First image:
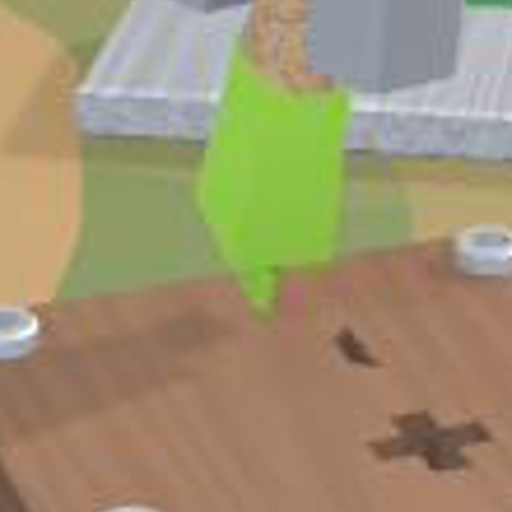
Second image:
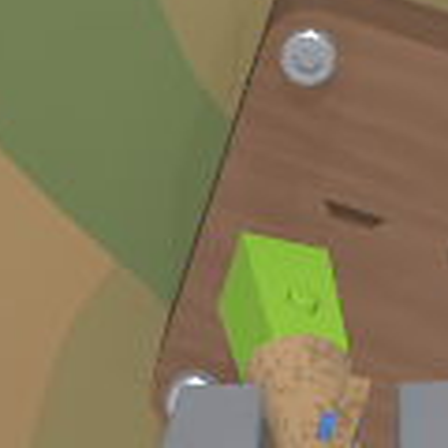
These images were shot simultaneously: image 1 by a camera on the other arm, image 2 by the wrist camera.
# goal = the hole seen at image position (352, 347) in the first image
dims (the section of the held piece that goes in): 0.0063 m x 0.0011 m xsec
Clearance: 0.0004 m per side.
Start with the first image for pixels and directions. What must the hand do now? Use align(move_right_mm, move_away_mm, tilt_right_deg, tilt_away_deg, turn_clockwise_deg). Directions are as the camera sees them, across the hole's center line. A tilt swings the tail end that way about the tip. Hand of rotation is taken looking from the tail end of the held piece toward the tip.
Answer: align(8.6, -6.8, -9, 11, 0)
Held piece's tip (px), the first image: (249, 291)
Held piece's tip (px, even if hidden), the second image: (263, 246)
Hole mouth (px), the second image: (354, 218)
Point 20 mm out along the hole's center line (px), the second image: (349, 322)
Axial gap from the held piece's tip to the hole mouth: 1.8 mm
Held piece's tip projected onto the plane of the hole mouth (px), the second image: (265, 238)
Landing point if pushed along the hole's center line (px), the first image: (249, 311)
